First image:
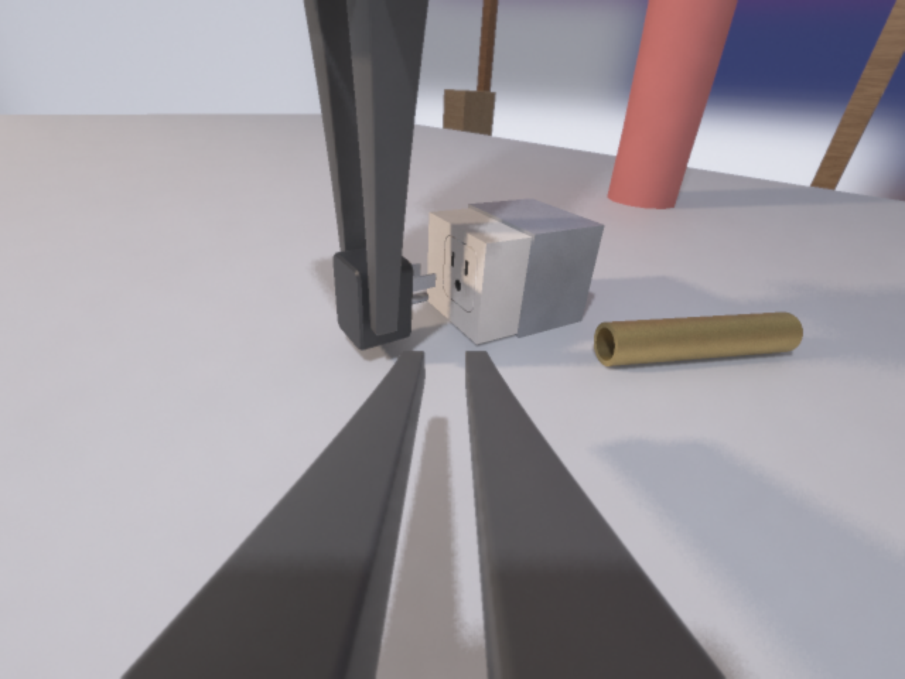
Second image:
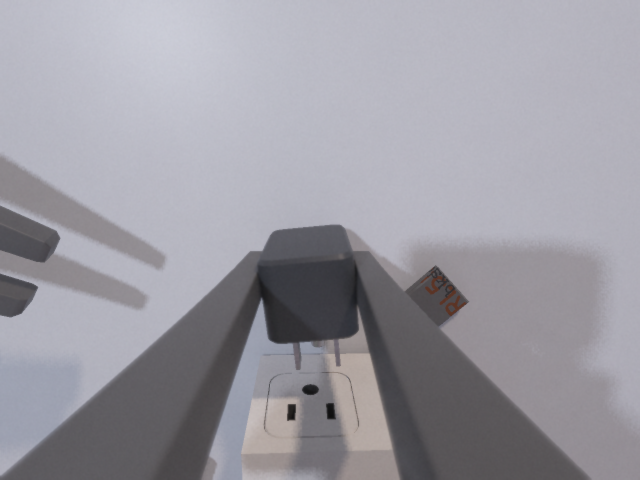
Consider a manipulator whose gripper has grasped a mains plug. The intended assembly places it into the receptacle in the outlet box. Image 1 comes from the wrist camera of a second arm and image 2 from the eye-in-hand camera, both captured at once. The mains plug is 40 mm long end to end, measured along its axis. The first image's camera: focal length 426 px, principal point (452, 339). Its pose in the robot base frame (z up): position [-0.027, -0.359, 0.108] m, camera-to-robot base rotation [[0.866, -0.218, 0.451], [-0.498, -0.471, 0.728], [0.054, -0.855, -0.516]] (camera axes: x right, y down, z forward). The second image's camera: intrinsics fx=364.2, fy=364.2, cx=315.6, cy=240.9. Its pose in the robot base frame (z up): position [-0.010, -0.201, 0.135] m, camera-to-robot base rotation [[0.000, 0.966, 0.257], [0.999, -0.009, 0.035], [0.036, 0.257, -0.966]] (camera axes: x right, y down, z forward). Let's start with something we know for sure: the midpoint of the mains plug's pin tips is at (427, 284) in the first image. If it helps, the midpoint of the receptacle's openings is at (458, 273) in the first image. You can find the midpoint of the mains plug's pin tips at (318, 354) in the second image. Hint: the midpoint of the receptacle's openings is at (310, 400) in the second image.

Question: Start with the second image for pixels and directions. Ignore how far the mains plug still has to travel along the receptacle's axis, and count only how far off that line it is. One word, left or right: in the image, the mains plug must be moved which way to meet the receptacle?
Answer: left
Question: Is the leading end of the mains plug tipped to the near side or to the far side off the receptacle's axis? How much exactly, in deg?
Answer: 0°
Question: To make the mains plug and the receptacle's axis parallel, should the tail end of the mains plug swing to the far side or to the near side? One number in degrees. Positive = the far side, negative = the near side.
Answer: 0
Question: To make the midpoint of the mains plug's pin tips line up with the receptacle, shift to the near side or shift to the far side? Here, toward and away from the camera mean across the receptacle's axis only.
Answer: Near side
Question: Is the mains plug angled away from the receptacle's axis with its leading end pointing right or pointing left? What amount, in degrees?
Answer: Right, 6°
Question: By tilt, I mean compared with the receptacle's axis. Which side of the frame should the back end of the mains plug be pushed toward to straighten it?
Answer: Right
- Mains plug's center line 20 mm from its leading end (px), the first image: (389, 293)
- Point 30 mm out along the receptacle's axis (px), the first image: (400, 283)
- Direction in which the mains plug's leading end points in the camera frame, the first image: [0.81, -0.26, 0.52]
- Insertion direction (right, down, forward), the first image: [0.87, -0.22, 0.45]
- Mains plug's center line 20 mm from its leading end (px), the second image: (312, 299)
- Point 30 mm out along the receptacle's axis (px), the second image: (310, 319)
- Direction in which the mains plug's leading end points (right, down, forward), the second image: [0.10, 0.96, 0.26]
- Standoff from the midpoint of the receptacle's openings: 1.53 cm
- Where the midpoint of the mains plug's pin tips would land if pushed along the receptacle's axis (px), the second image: (318, 393)
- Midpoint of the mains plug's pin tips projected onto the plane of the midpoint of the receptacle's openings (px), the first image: (455, 279)
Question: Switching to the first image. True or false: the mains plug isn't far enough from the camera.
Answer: False
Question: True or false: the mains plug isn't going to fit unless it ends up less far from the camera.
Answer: True
